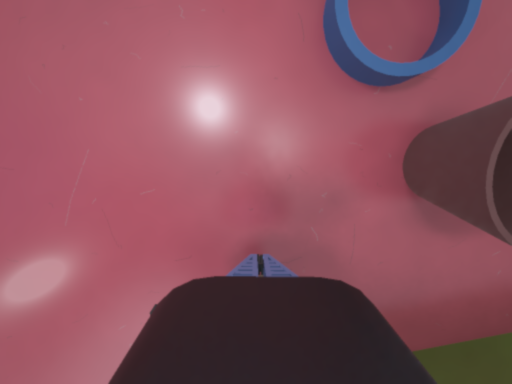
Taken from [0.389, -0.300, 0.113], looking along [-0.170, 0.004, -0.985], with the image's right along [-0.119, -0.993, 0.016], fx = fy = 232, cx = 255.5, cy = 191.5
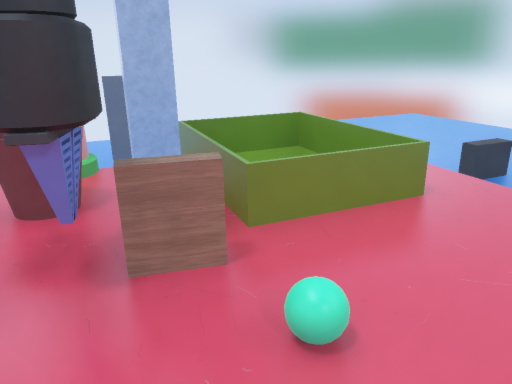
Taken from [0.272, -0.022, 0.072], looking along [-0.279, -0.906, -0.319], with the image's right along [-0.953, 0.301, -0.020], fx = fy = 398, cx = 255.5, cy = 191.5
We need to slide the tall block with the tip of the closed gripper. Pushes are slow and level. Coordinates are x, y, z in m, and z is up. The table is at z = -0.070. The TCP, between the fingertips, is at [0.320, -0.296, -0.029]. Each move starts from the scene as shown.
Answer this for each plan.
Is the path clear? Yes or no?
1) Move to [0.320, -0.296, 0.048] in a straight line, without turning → Yes
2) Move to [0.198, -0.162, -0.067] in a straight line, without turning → No
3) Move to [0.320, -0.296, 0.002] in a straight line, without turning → Yes
